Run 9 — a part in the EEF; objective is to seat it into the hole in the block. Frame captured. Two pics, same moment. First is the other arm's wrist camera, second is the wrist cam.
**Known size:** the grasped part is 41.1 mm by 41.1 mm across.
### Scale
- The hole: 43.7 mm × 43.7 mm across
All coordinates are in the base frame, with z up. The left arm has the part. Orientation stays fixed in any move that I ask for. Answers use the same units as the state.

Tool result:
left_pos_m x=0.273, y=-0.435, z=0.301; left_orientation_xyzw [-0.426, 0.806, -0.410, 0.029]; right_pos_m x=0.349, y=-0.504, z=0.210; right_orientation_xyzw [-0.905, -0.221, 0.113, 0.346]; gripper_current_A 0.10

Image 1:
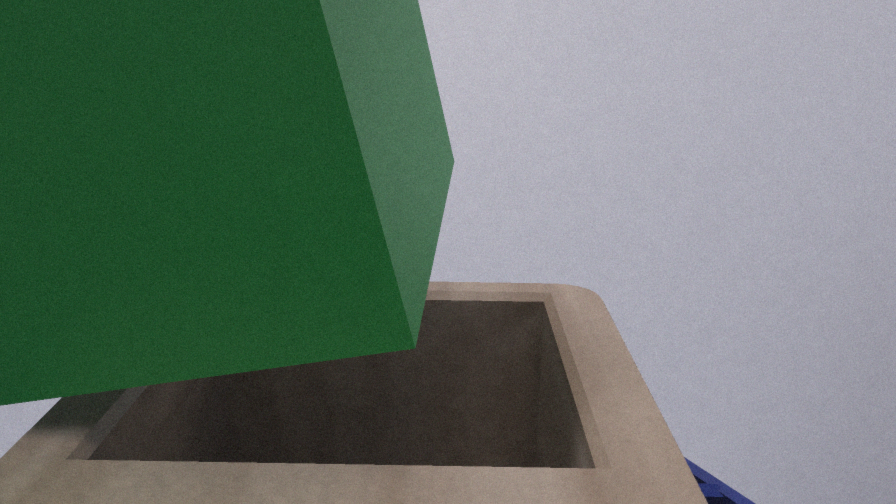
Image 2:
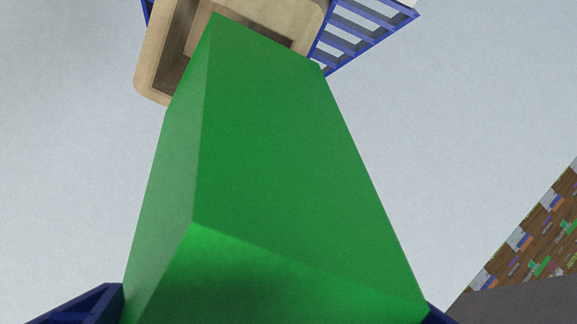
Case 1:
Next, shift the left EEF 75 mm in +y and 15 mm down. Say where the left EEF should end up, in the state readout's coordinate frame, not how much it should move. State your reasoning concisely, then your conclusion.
Now at x=0.273, y=-0.435, z=0.301
Move by x=0.000, y=0.075, z=-0.015
x: 0.273 + 0.000 = 0.273
y: -0.435 + 0.075 = -0.360
z: 0.301 - 0.015 = 0.286
So: x=0.273, y=-0.360, z=0.286
